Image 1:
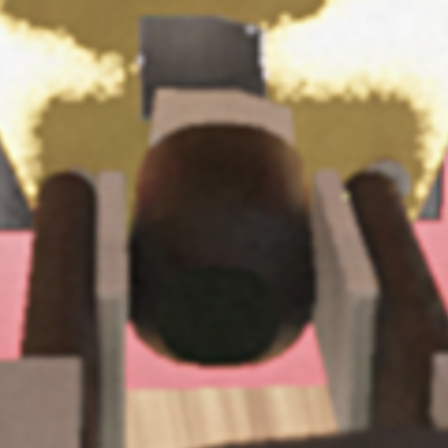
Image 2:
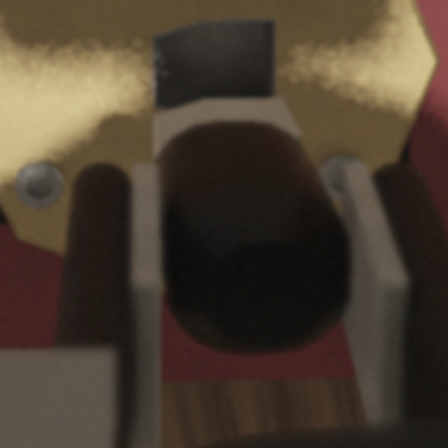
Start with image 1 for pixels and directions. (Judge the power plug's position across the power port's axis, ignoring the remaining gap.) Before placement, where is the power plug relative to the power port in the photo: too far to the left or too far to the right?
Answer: It's too far to the right.
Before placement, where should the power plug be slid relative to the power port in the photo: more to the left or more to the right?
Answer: It should be slid more to the left.
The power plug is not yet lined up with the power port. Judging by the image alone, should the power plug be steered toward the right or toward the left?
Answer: Toward the left
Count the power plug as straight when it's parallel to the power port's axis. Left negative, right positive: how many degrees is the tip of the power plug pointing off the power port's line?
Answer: 4°
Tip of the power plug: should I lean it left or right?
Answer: Left.
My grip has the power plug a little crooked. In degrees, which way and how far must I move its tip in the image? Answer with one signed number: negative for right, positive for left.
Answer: 4°
